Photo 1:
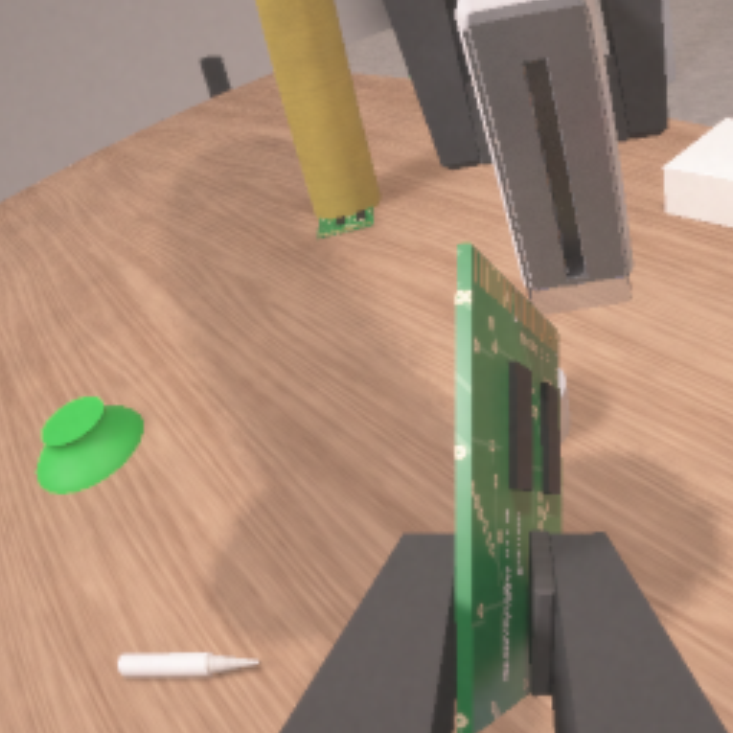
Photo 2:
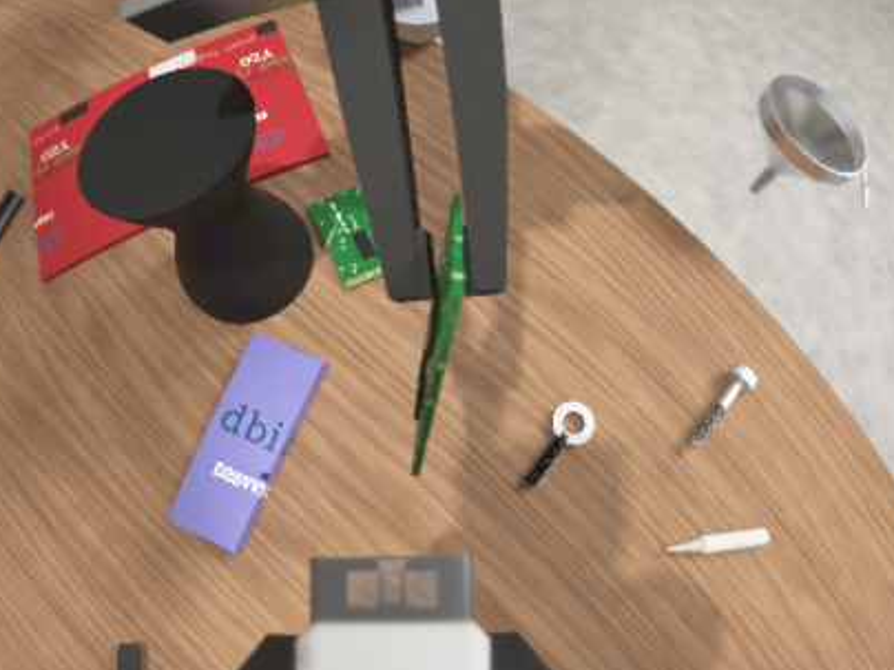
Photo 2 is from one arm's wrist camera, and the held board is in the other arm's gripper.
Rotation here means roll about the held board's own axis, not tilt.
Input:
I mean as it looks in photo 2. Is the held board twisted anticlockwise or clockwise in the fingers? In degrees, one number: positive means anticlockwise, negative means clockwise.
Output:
-18

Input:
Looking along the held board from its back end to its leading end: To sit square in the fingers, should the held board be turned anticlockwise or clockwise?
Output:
Clockwise

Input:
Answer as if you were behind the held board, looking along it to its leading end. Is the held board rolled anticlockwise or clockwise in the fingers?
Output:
Anticlockwise
